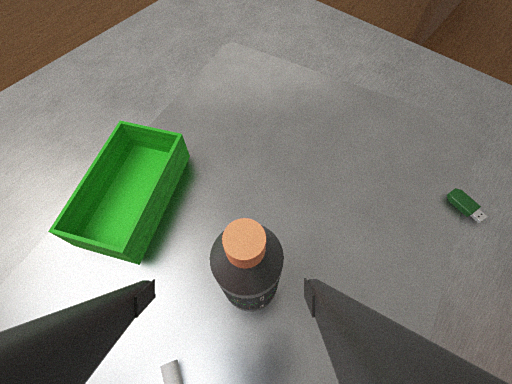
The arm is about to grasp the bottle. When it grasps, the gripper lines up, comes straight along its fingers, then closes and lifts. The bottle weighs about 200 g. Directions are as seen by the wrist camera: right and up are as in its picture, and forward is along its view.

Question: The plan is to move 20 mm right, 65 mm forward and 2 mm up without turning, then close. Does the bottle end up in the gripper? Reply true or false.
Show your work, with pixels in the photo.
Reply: Open fingertips: (215, 254) and (316, 253)
Their height above the table: 120 mm
Way in: clear.
The fingers overlap it by 23 mm from their tips.
Width at the pads: 27 mm
Once gripped, the pads press on it about 10° from head-on.
Weight: about 200 g
Center of mass: (248, 269)
The pads can hold that.
Answer: true

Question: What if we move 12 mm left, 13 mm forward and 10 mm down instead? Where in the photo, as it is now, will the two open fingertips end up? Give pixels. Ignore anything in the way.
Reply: (141, 298) and (276, 297)

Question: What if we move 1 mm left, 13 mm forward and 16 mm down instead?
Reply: (162, 309) and (297, 309)

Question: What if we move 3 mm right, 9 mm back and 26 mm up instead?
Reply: (155, 235) and (313, 234)

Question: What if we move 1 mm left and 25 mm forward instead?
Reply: (169, 273) and (294, 272)
